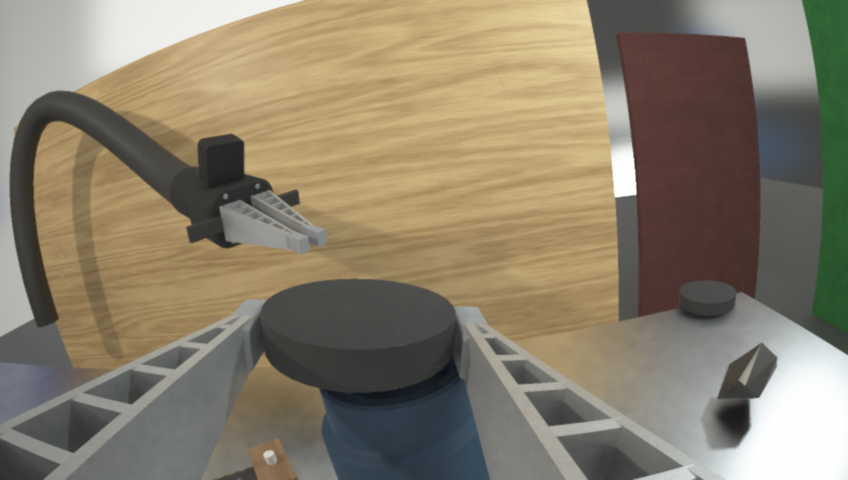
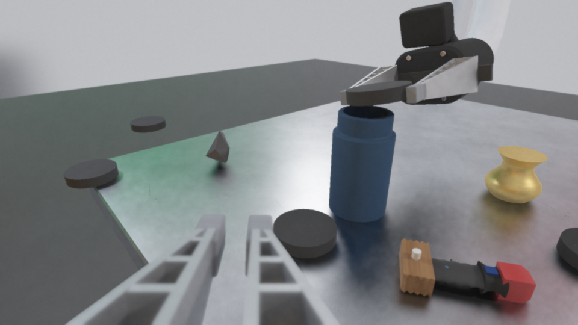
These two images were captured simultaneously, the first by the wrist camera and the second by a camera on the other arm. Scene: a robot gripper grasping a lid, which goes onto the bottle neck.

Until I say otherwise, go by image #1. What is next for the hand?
Tilt the lid's upper end 11.6° left, pivoting on its leading end. Move the lid 8 mm right and 4 mm to the far side. Then push it straight on.
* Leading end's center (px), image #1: (358, 343)
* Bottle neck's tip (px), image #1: (392, 362)
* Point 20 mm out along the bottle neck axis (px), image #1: (380, 301)
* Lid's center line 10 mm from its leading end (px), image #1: (358, 309)
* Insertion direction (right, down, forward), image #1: [0.15, 0.96, 0.22]
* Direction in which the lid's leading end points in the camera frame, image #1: [-0.05, 0.98, 0.19]
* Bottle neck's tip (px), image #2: (365, 111)
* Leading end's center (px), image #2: (378, 99)
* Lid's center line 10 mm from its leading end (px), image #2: (377, 87)
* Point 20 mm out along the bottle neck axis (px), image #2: (368, 88)
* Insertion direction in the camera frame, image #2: [0.00, 0.91, 0.42]
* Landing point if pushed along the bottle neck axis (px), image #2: (377, 112)
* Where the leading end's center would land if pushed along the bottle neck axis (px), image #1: (366, 375)
